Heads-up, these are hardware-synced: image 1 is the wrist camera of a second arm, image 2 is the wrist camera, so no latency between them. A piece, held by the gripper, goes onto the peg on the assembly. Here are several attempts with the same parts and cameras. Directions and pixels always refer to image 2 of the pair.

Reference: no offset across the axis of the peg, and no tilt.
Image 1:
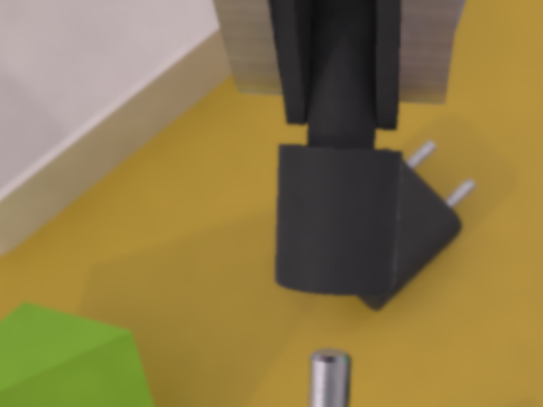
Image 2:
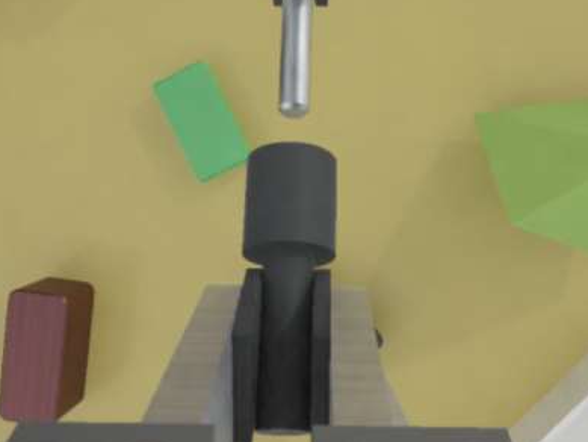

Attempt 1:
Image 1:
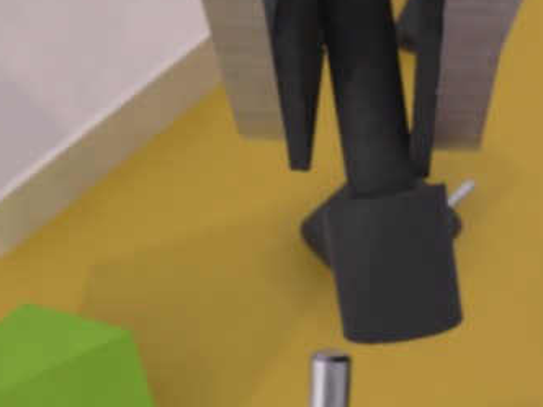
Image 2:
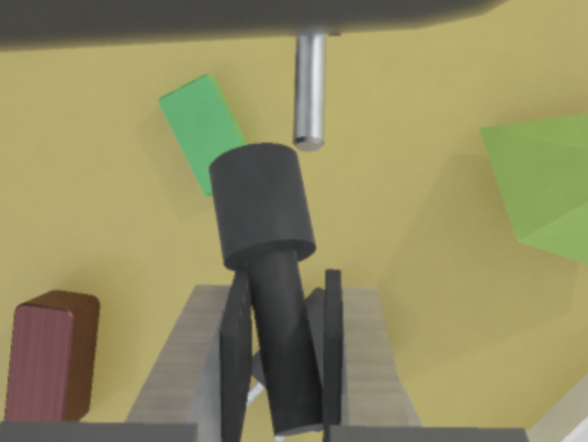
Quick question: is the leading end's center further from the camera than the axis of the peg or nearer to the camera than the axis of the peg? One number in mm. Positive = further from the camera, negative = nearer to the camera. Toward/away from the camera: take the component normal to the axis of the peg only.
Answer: -2

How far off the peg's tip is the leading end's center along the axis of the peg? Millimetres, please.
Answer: 4 mm

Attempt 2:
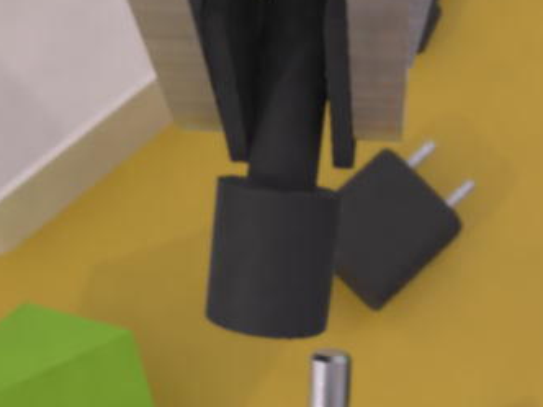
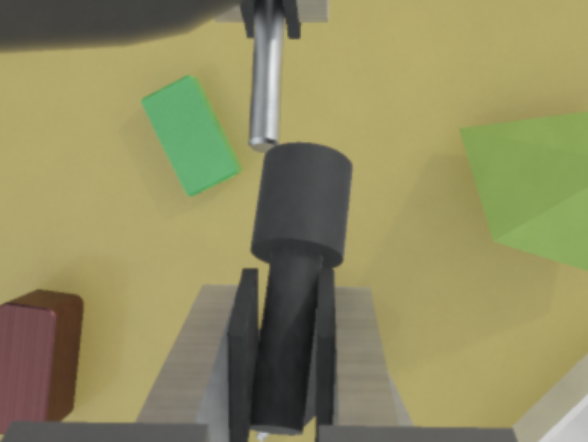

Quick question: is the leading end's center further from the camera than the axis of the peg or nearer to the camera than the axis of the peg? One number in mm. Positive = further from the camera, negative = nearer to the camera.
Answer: -4

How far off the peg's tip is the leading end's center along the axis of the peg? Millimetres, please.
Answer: 4 mm

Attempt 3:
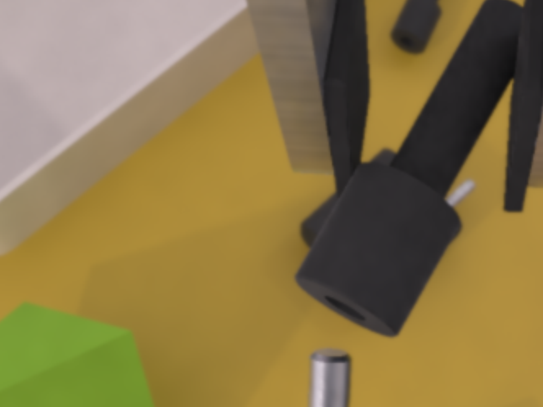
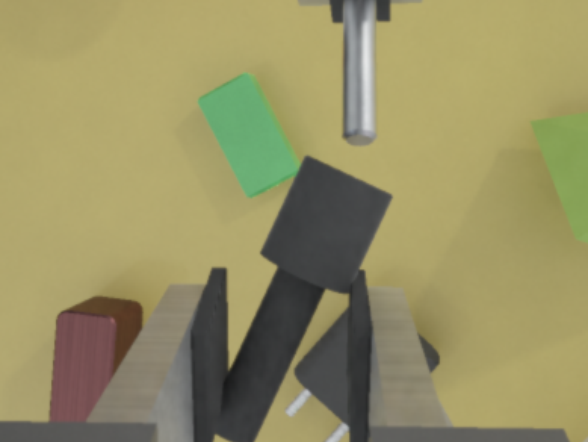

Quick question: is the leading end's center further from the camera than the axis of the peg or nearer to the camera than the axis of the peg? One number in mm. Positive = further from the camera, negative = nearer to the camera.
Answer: 0

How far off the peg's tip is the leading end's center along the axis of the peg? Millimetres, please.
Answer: 5 mm

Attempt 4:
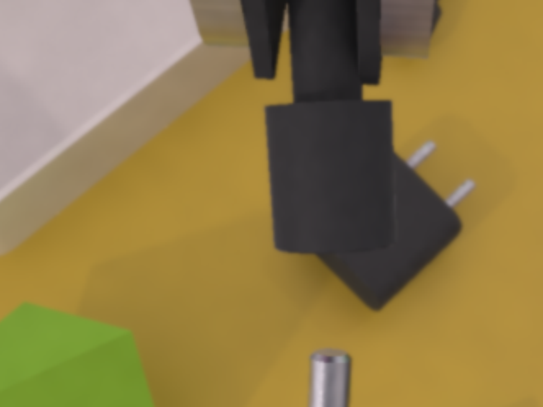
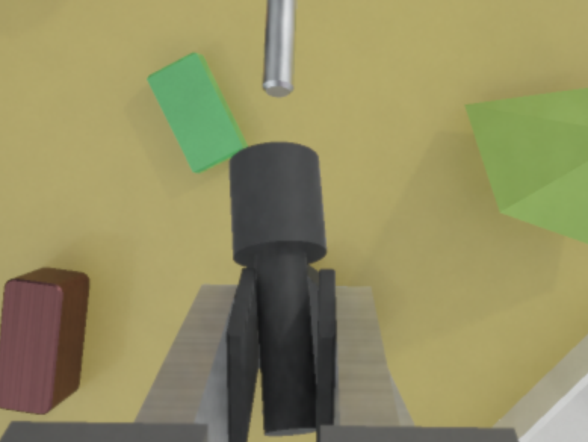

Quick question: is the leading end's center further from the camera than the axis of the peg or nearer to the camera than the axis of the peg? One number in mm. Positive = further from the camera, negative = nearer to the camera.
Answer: -1

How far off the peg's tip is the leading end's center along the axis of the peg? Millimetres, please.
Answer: 13 mm
